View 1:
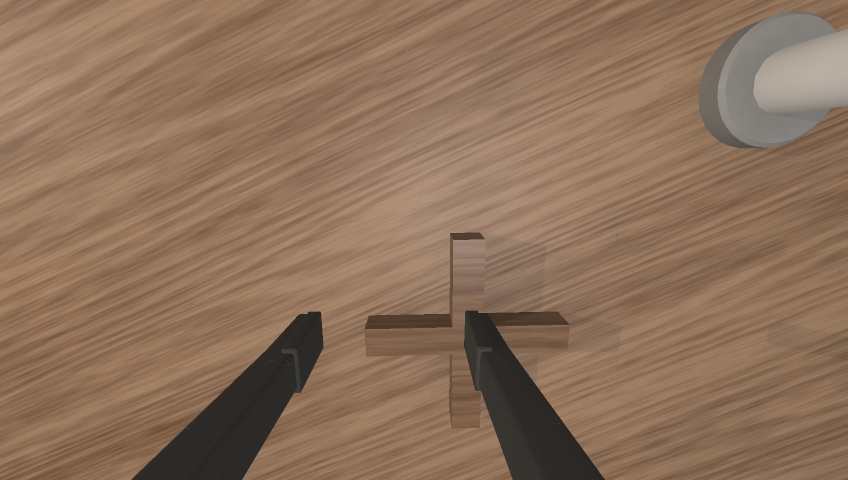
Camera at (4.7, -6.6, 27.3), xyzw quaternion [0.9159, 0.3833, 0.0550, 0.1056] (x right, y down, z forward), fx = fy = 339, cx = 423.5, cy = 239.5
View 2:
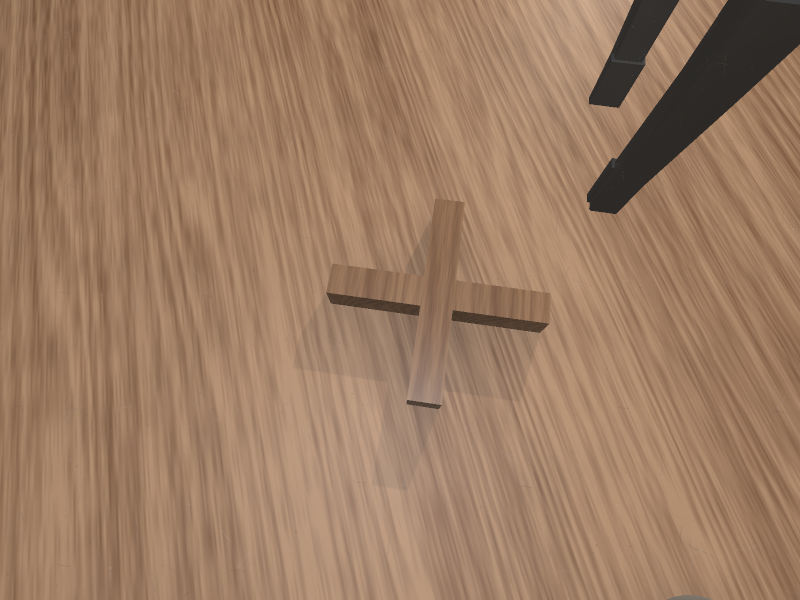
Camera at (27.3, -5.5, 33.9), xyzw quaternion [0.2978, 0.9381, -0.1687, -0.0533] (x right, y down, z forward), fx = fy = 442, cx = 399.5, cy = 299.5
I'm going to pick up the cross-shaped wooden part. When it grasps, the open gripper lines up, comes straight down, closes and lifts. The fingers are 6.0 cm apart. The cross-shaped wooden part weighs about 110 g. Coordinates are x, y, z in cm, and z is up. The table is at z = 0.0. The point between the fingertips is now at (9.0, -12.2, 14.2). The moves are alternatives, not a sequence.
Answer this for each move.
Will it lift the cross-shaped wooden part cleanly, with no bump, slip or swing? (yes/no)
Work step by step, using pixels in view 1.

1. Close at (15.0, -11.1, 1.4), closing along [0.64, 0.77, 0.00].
Open fingertips: (429, 293) and (502, 287)
Their height above the table: 1.4 cm
Way in: clear.
The fingers overlap it by 1.1 cm from their tips.
Width at the pads: 2.5 cm
Once gripped, the pads press on it head-on.
Weight: about 110 g
Center of mass: (465, 333), 3.9 cm horizontally from the middle of where it's gripped
The pads can hold that.
Answer: yes

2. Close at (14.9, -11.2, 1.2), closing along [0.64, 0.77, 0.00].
Open fingertips: (427, 292) and (500, 286)
Their height above the table: 1.2 cm
Way in: clear.
The fingers overlap it by 1.3 cm from their tips.
Width at the pads: 2.5 cm
Once gripped, the pads press on it head-on.
Weight: about 110 g
Center of mass: (465, 333), 3.9 cm horizontally from the middle of where it's gripped
The pads can hold that.
Answer: yes
